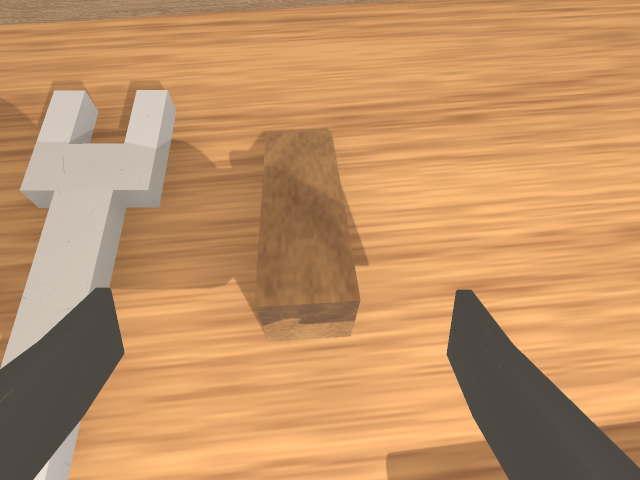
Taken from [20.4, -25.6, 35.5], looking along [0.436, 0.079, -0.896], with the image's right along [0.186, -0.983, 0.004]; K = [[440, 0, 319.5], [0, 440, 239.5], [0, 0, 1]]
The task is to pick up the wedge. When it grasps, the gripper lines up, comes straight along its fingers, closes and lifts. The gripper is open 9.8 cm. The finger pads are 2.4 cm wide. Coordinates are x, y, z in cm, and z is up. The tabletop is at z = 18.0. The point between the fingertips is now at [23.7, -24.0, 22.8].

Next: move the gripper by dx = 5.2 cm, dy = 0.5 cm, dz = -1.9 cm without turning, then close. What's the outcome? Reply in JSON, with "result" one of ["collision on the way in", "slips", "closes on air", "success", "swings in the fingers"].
{"result": "success"}
